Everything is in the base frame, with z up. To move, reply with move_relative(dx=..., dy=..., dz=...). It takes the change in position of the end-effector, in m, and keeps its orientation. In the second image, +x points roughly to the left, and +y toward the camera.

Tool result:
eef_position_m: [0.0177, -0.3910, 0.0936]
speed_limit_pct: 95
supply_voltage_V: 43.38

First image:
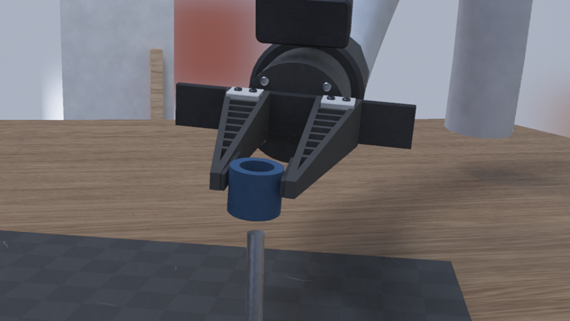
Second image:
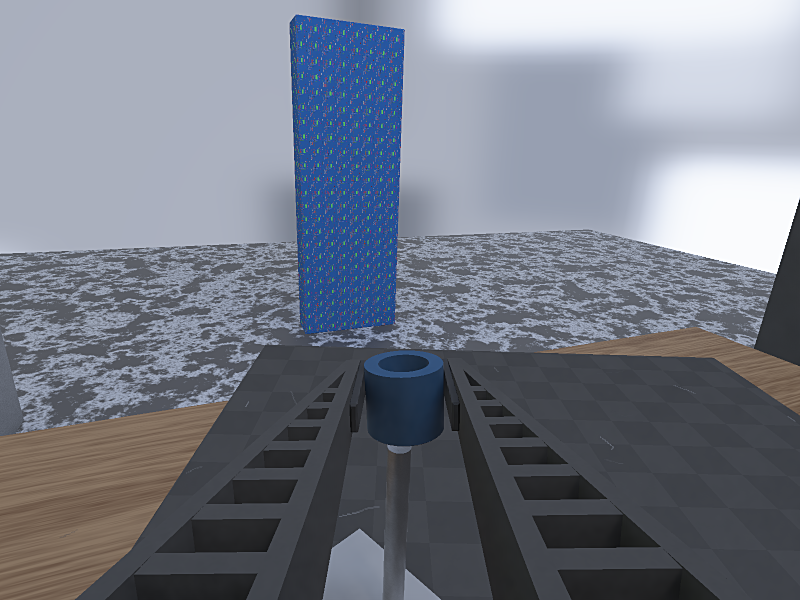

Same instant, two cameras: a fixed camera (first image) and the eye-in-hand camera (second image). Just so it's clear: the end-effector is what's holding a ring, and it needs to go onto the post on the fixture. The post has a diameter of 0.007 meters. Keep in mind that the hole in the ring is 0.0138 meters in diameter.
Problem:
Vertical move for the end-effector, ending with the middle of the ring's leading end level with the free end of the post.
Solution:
move_relative(dx=0.0000, dy=0.0000, dz=-0.0081)
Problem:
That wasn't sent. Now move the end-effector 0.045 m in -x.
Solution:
move_relative(dx=-0.0450, dy=0.0000, dz=0.0000)
